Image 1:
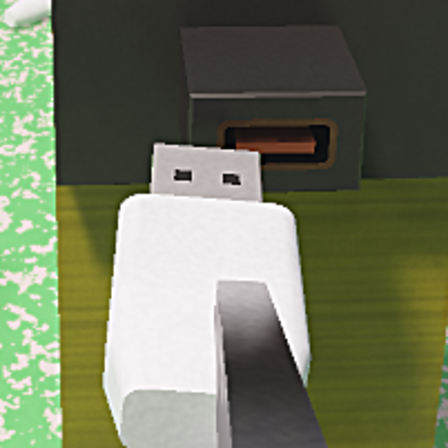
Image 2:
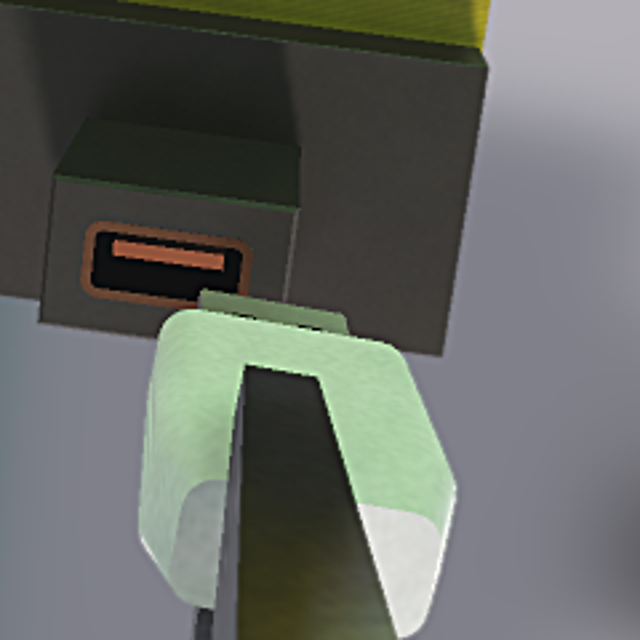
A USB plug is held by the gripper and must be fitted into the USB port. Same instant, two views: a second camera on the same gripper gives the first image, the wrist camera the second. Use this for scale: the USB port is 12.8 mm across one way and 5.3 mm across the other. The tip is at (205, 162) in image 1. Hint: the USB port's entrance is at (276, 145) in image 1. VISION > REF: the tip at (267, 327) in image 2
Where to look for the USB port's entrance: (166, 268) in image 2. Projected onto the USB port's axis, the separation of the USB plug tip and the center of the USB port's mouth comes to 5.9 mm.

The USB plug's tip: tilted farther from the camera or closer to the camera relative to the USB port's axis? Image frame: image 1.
closer

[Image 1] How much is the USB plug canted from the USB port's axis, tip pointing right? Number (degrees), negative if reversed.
5

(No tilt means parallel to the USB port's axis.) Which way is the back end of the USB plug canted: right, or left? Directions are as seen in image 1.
It's canted left.

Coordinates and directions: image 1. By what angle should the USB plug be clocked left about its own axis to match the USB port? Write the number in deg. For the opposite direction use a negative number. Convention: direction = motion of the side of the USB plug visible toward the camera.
4

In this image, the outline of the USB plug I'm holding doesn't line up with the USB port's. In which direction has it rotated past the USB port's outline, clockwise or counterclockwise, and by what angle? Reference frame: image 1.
Clockwise, 4°.

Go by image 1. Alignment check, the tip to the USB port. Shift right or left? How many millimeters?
8.6 mm right

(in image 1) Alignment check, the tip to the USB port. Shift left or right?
right

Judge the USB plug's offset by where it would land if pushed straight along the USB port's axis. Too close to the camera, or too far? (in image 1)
Too close.

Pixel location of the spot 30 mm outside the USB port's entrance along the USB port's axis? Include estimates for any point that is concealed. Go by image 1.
(320, 309)

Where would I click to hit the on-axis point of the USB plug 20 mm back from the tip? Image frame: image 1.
(205, 285)

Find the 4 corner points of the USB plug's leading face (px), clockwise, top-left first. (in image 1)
(154, 142), (259, 150), (255, 182), (151, 174)

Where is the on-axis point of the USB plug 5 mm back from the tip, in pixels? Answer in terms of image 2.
(271, 349)

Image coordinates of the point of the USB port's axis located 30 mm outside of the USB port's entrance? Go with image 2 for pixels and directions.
(119, 441)

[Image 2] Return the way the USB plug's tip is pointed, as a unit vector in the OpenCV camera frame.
[-0.02, -0.11, 0.99]

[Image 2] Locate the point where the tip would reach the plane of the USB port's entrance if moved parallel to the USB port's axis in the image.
(269, 298)

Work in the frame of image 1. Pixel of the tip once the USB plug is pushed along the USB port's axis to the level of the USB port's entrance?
(201, 136)

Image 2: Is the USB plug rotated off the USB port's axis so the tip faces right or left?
left

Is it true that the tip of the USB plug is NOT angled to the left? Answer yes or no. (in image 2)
no
